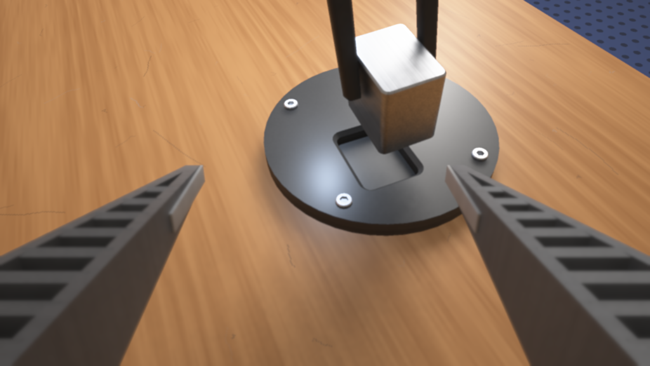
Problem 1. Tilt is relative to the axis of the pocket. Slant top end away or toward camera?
away

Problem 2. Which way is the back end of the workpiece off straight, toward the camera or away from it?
Toward the camera, by 5°.

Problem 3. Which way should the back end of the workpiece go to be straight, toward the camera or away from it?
Away from the camera, by 5°.

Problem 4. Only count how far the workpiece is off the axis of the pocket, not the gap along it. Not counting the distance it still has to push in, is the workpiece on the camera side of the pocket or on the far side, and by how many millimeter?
On the far side, 2.3 mm.

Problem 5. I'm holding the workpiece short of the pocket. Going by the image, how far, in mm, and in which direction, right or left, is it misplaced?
4.5 mm, right

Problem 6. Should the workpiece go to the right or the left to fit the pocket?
It should go to the left.

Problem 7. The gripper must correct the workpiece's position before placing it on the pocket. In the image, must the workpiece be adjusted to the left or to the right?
To the left
